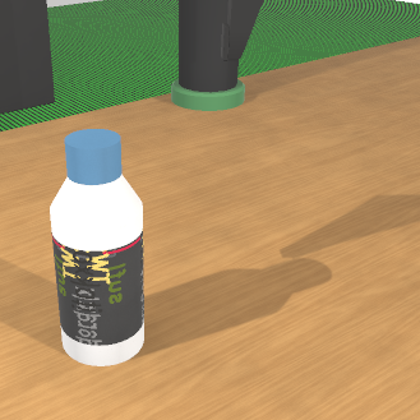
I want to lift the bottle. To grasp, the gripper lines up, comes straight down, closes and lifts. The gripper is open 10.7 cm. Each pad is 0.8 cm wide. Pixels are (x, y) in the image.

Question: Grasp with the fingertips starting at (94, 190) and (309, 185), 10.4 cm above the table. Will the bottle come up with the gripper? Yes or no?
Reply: No
